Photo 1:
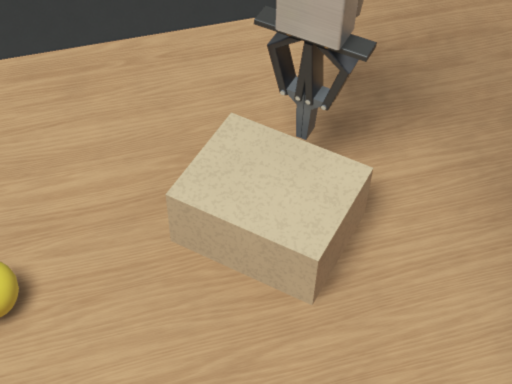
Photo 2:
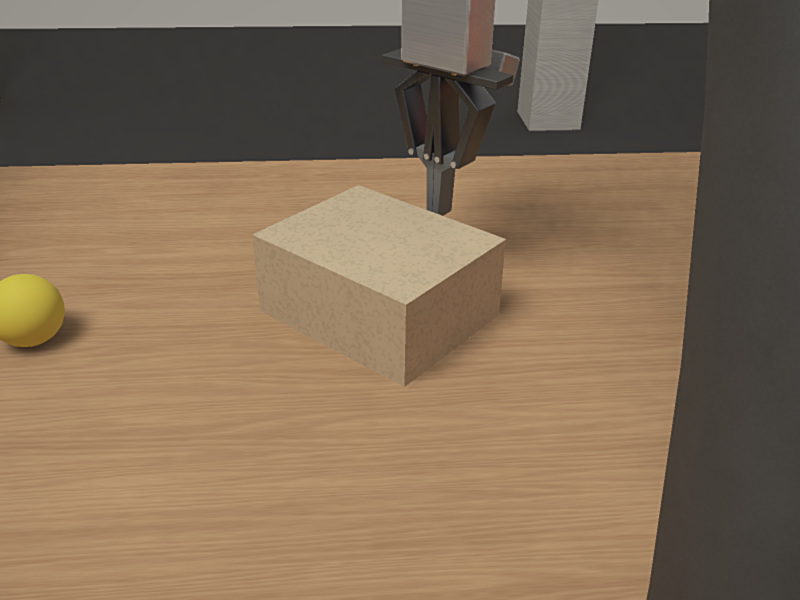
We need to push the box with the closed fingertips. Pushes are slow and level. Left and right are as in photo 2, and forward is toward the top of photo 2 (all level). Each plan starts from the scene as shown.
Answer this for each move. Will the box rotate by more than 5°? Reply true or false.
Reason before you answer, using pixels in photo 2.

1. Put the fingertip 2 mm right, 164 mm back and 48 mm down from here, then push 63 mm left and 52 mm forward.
Center of mass: [379, 276]
Path: [450, 387] to [359, 341]
Looking along the push, its line passes 45 mm left of the center of mass.
Pushing on the left turns it clockwise.
Answer: true

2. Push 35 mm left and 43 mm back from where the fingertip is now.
Center of mass: [379, 276]
Path: [439, 212] to [396, 237]
Looking along the push, its line passes 4 mm right of the center of mass.
That leaves almost no lever to turn it.
Answer: false

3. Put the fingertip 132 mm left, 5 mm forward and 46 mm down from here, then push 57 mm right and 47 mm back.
Center of mass: [379, 276]
Path: [280, 257] to [344, 287]
The line of the push goes through the center of mass.
That leaves almost no lever to turn it.
Answer: false
